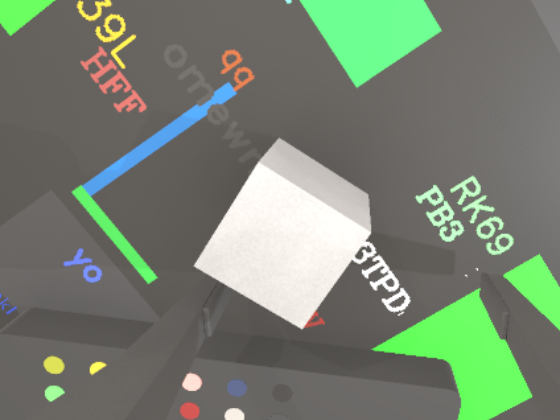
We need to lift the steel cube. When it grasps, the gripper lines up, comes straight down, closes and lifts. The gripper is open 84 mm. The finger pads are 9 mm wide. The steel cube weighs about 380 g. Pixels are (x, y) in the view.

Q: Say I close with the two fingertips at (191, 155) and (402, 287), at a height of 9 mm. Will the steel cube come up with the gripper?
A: Yes.
